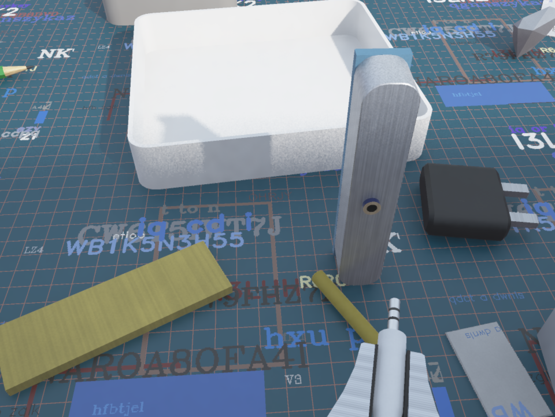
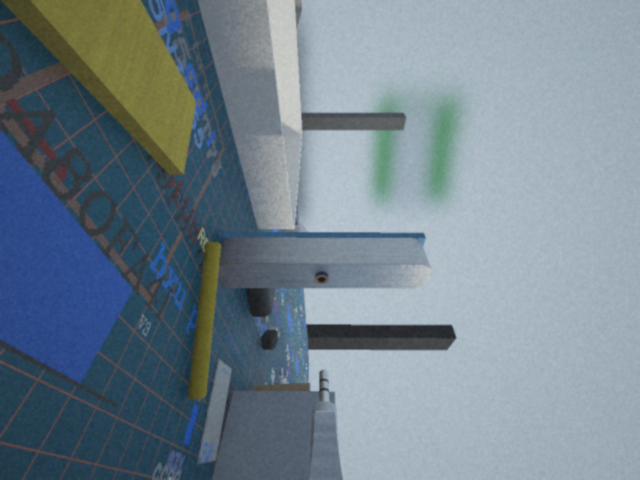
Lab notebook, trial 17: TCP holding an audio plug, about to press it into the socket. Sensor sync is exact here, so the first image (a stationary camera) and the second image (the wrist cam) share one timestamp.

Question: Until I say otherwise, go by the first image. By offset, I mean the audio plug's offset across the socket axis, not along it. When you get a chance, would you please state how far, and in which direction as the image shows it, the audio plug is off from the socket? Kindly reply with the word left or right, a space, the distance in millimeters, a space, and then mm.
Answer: right 0.8 mm

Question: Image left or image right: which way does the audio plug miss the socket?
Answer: Image right

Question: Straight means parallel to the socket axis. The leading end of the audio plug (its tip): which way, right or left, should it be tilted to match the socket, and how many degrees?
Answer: Left, 13.5°

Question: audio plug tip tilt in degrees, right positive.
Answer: 13.5

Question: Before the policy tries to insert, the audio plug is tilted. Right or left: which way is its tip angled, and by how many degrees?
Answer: Right, 13.5 degrees

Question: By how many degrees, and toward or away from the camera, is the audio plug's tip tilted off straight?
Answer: 4.3 degrees, away from the camera.

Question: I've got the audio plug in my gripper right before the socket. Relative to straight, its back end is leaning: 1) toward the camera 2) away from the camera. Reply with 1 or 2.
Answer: 1

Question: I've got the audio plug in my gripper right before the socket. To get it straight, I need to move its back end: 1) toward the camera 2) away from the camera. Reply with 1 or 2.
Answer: 2
